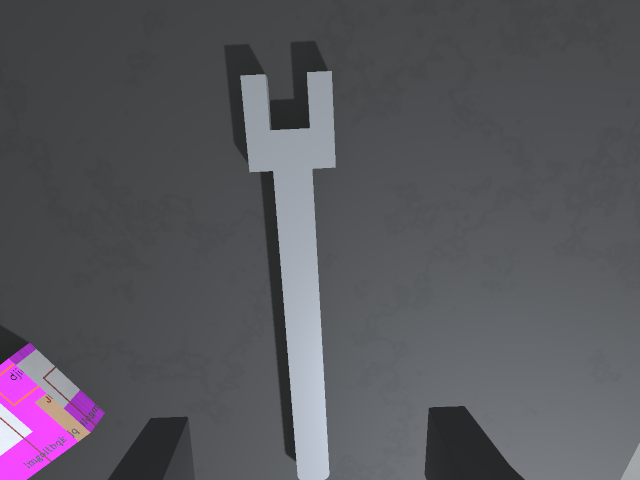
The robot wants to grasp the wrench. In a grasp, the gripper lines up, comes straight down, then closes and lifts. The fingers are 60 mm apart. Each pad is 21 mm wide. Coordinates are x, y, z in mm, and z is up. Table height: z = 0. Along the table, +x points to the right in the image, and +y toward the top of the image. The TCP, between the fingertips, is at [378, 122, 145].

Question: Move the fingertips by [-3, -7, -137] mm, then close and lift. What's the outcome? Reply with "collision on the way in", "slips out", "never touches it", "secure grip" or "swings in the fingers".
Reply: secure grip
